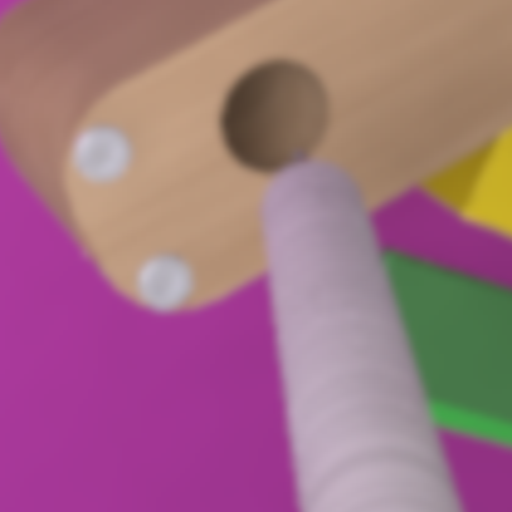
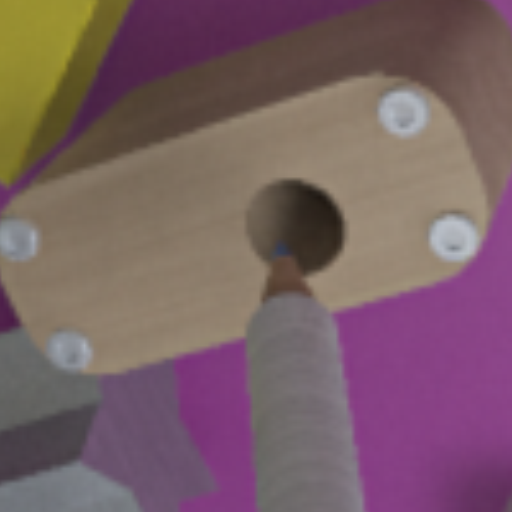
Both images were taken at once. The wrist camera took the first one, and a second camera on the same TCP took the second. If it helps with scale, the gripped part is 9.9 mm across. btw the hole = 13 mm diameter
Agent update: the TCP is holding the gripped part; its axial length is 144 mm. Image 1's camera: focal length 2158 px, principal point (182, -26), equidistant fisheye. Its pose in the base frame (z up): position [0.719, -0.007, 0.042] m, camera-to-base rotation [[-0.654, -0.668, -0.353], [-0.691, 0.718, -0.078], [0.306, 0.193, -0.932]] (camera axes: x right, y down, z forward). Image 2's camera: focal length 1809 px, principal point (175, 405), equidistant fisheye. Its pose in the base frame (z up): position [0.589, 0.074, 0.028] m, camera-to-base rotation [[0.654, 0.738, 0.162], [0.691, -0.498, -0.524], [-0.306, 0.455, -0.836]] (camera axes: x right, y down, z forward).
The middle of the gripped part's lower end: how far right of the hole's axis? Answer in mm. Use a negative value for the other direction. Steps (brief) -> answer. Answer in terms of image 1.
Leading end at (300, 157), hole at (275, 117)
Gap along the axis ≈ 9.8 mm
Pushed straight in, it lands at (269, 133)
Its miss has a component of 6.3 px left
Scale that way ≈ 8.55 px/mm
Offset = 6.3 / 8.55 = 0.7 mm
=> -0.7
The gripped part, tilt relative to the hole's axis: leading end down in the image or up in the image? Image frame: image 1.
down
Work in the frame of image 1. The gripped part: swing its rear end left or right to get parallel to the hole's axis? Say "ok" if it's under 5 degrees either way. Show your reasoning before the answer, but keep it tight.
Leading end at (300, 157)
50 mm back along its center line: (332, 299)
If it were straight, that would be at (508, 315)
The difference has a component of 166.4 px left
At about 10.89 px/mm, that's 166.4 / 10.89 = 15.3 mm
Its rear end leans asin(15.3 / 50) = 18° that way, so its leading end points right
=> right
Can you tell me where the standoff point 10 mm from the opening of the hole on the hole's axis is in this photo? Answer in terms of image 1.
(308, 141)
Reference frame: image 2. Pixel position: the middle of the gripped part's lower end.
(281, 245)
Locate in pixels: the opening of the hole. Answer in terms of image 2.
(295, 228)
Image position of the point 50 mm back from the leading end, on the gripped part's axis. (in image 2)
(307, 479)
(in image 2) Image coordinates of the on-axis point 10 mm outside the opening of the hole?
(274, 258)
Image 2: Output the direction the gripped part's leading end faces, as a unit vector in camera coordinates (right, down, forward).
[0.00, -0.52, 0.85]
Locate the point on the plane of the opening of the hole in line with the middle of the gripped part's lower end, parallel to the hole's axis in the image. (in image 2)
(301, 215)
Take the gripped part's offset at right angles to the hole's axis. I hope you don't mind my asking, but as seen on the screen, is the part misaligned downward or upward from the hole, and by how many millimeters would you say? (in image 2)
Upward, 1.8 mm
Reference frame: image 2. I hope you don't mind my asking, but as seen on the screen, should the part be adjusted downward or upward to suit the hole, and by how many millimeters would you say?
Downward, 1.8 mm
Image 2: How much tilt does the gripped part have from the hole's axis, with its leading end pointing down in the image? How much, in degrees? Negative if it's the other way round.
-3
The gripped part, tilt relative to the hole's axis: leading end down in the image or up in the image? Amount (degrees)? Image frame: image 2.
up, 3 degrees
